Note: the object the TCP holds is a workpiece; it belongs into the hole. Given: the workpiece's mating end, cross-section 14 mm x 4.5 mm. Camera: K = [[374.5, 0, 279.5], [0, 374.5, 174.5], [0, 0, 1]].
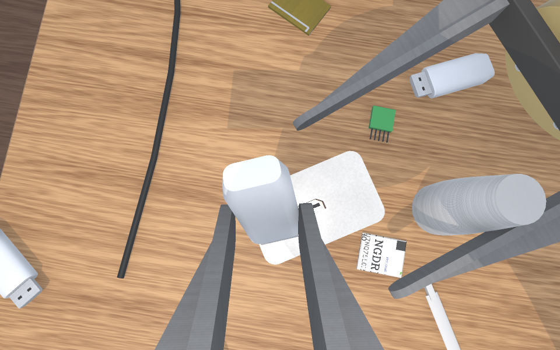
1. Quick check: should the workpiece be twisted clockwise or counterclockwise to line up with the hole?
counterclockwise

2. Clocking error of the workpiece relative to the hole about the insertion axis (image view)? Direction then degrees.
CW 10 deg

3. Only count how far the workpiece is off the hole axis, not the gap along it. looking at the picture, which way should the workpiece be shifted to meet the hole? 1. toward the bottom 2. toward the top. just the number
2

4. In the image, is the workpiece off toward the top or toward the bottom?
Bottom

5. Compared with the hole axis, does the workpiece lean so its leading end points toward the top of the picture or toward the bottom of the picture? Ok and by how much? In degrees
down, 22°

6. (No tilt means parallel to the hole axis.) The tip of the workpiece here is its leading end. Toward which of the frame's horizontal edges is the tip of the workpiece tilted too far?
Toward the bottom edge

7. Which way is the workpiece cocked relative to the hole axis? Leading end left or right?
right

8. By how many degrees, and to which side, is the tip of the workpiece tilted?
6° to the right

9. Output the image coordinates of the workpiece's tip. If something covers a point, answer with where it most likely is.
[278, 235]

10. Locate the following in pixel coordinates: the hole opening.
[306, 209]

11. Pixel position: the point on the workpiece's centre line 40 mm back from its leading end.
[258, 187]

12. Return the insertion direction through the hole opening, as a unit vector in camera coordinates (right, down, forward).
[0.05, 0.11, 0.99]

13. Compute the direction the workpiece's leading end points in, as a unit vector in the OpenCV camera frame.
[0.14, 0.47, 0.87]

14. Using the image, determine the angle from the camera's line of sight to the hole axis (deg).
2°

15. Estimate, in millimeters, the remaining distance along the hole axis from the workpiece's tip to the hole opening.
Hard to tell when looking along the axis: about 0 to 11 mm. A side view would help.

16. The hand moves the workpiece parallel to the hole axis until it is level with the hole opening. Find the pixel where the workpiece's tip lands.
[279, 234]

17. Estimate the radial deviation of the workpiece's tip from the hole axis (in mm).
14.4 mm
